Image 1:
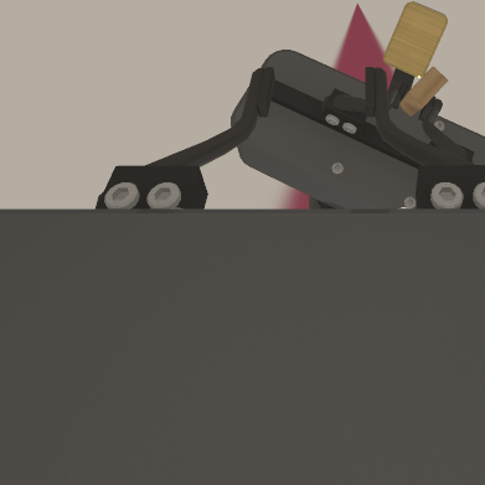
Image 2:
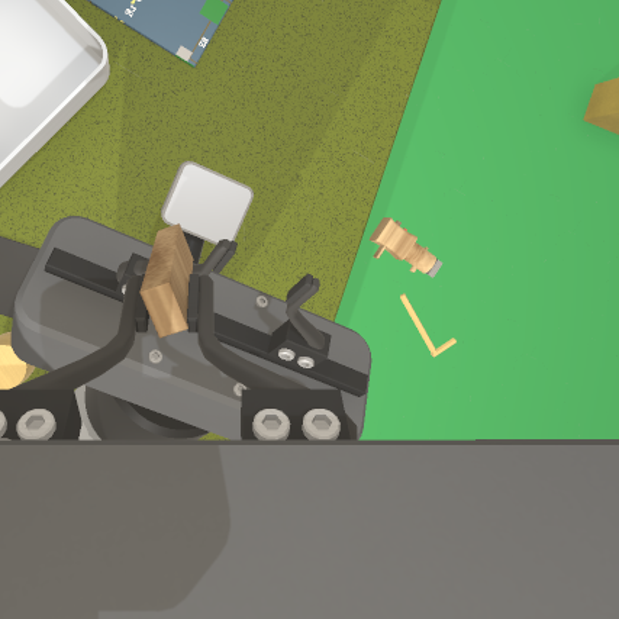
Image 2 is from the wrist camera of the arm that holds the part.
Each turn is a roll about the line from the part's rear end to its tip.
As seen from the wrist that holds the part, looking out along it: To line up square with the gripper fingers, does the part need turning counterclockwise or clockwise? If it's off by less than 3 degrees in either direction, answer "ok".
clockwise
